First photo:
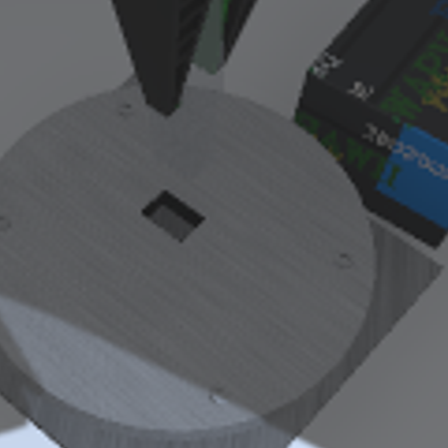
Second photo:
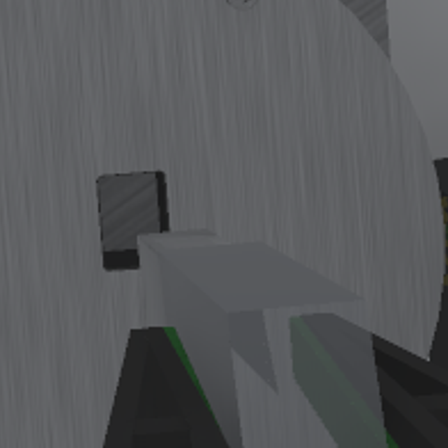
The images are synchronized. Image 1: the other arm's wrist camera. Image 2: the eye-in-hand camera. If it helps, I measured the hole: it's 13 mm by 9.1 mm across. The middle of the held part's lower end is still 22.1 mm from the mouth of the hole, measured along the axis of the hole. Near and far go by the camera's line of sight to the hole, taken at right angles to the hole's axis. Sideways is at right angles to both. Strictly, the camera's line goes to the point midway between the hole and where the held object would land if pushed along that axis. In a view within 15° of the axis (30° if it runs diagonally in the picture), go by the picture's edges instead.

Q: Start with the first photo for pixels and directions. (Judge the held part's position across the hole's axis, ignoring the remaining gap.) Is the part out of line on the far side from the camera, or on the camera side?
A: On the far side from the camera, 1 mm.

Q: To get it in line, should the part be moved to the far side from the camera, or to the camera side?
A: To the camera side, 1 mm.

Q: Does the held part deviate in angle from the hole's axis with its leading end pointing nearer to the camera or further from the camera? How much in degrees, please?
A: nearer, 7.2 degrees

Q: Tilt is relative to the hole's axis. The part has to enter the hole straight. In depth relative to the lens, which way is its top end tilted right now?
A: Away from the lens

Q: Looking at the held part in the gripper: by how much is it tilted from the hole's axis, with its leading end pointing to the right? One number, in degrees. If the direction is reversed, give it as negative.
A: +8.6

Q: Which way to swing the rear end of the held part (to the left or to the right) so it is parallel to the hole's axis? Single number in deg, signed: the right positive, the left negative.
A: +8.6
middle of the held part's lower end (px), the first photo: (185, 159)
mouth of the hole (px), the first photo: (172, 215)
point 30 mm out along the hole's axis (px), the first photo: (183, 141)
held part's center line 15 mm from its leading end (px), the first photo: (181, 111)
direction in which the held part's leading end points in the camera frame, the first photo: [0.17, 0.58, 0.79]
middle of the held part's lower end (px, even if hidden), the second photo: (177, 285)
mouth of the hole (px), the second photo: (134, 221)
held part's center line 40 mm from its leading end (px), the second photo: (286, 392)
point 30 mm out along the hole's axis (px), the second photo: (179, 314)
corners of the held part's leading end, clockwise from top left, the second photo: (137, 236), (205, 230), (218, 335), (149, 341)
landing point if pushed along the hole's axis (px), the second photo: (145, 221)
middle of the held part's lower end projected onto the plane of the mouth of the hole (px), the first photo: (177, 212)
